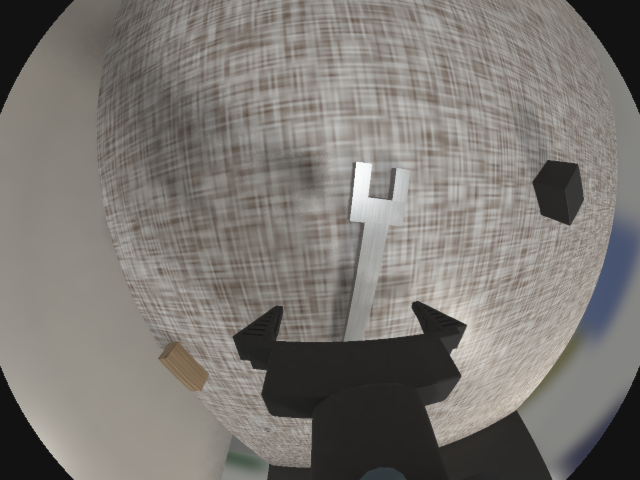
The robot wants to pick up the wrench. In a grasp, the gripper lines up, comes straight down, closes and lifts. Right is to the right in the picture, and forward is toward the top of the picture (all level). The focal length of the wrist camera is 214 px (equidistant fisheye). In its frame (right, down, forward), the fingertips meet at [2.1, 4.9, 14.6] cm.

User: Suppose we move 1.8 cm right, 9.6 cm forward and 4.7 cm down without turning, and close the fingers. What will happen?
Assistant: It swings in the fingers, since they grip too far from its center of mass.

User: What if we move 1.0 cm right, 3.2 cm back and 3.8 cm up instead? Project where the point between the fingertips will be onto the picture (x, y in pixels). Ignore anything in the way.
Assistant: [366, 376]

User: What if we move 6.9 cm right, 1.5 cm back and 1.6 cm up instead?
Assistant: [438, 330]
